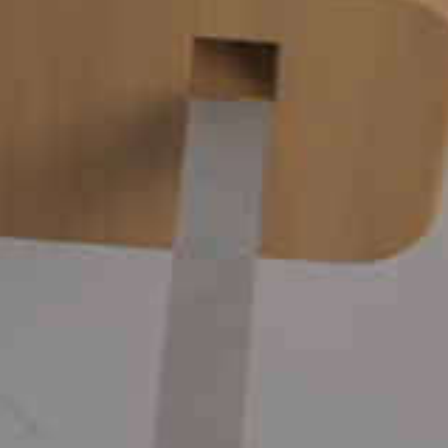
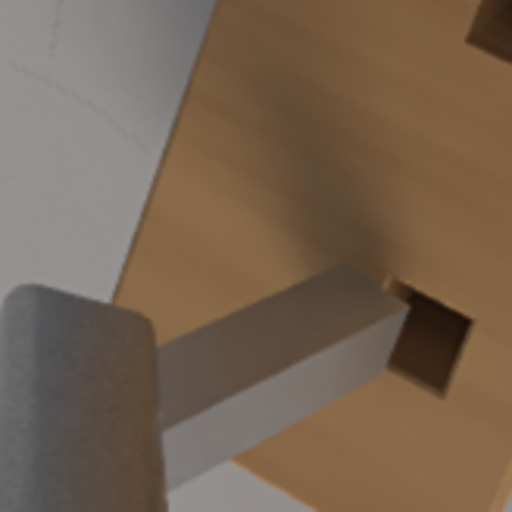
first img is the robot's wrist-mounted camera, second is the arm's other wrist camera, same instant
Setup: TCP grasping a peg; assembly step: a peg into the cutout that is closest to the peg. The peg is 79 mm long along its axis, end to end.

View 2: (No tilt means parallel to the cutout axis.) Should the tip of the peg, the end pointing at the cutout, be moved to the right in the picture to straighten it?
No
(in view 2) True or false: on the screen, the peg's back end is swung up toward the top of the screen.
True
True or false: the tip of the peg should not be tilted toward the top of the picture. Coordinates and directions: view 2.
False
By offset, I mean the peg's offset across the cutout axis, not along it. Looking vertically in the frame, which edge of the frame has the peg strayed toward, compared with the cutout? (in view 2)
The top edge
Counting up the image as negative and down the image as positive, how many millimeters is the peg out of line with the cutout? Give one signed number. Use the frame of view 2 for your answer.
-1.7 mm
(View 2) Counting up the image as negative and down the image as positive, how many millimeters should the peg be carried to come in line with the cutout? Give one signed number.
+1.7 mm
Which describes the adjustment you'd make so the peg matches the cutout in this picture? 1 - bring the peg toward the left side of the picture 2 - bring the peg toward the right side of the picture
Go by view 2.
2
